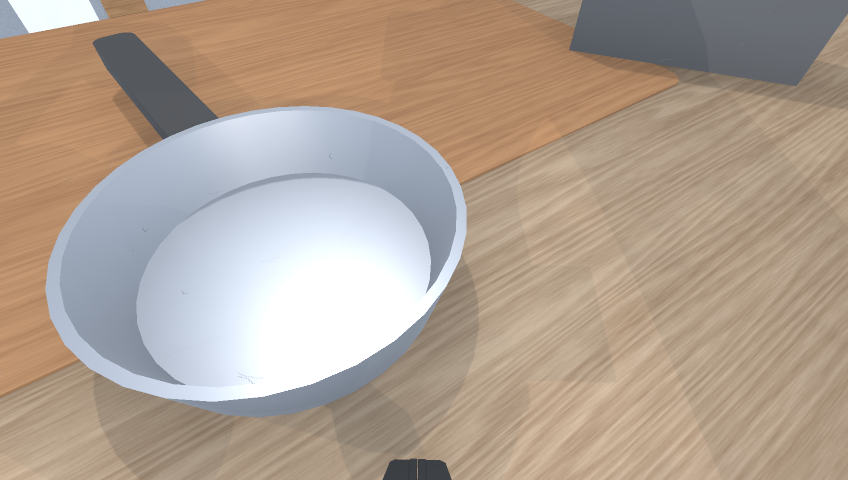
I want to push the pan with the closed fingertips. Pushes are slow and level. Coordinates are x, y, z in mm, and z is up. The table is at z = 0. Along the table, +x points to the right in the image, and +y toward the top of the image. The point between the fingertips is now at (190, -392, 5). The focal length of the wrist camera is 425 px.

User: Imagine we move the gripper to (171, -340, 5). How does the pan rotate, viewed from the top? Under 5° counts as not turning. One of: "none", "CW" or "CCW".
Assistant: CCW

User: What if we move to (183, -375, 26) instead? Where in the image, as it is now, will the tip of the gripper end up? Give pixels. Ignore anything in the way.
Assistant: (388, 376)
